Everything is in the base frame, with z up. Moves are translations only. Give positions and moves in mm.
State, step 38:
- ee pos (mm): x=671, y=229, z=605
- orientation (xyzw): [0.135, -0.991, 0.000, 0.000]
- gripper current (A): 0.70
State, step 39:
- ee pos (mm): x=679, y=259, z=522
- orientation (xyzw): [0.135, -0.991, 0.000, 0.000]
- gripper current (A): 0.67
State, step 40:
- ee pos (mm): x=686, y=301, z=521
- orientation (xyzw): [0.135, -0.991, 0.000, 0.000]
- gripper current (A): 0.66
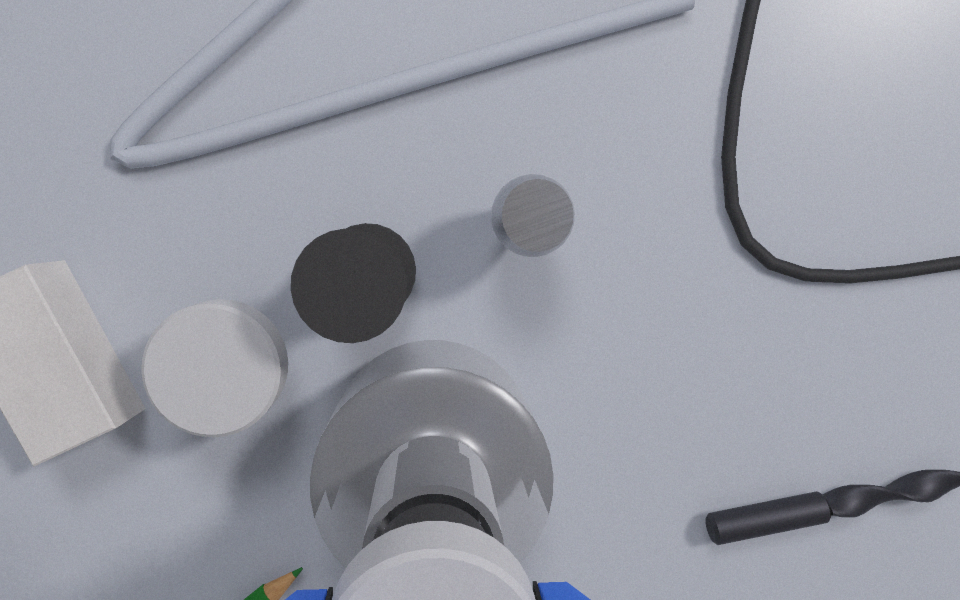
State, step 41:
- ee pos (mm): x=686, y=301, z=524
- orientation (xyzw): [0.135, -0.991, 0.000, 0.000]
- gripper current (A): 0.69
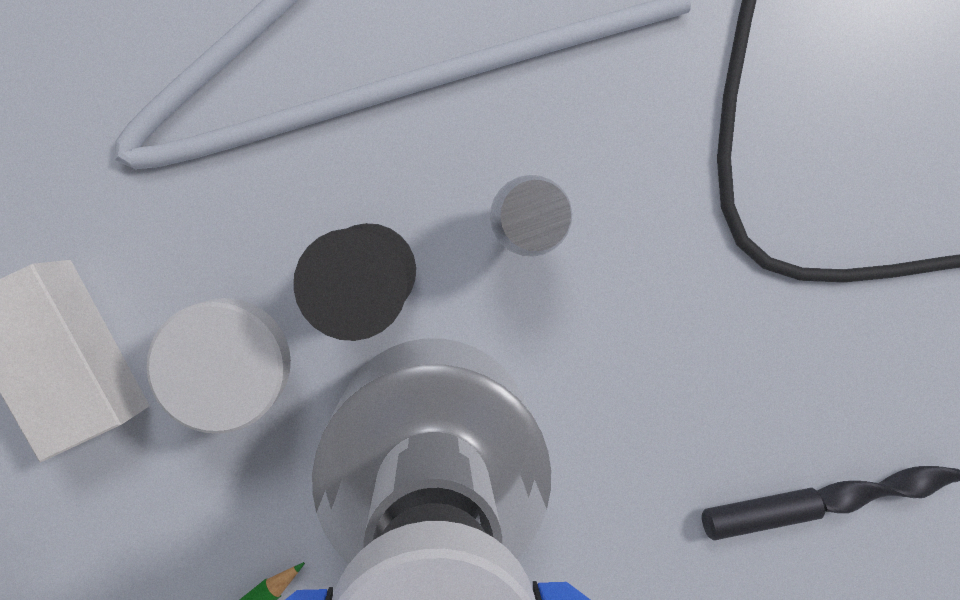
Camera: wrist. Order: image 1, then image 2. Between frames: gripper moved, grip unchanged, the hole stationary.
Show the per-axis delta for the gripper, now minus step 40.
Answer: x=0, y=0, z=3
